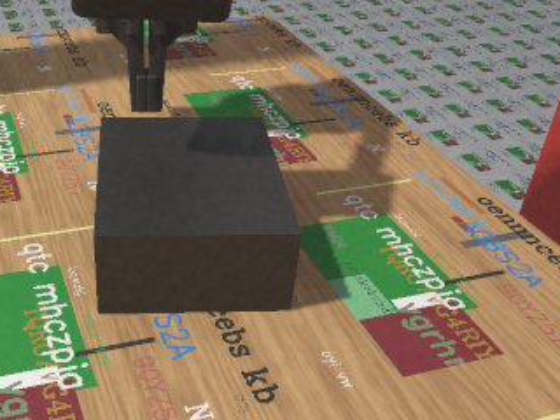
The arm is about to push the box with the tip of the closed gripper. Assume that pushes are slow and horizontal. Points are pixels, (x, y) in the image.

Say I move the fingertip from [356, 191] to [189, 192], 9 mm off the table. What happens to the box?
It slides, and turns counterclockwise by about 35° (seen from above).
